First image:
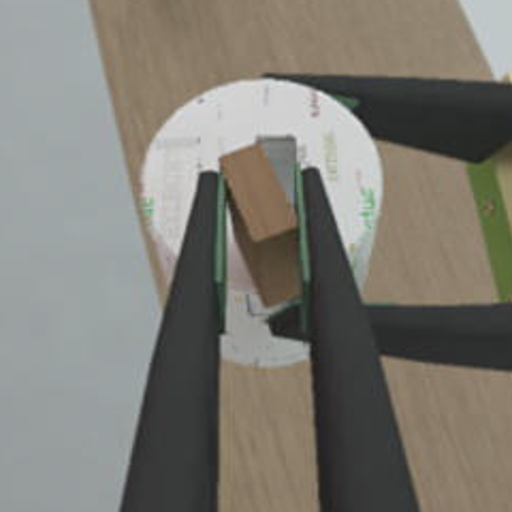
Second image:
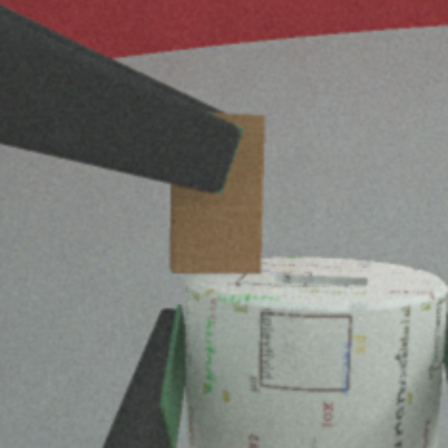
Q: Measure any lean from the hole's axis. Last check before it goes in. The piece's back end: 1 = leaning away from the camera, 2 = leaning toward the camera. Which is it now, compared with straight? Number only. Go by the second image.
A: 1
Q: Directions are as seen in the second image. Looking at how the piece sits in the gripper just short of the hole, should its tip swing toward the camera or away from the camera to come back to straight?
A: Its tip should swing 2° away from the camera.
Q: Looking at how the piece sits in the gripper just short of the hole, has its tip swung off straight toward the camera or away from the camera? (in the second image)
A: Its tip has swung 2° toward the camera.
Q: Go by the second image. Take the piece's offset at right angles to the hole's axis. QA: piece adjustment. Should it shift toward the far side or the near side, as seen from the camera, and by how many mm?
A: Near side, 6 mm
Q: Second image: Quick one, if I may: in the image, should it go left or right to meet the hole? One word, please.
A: right
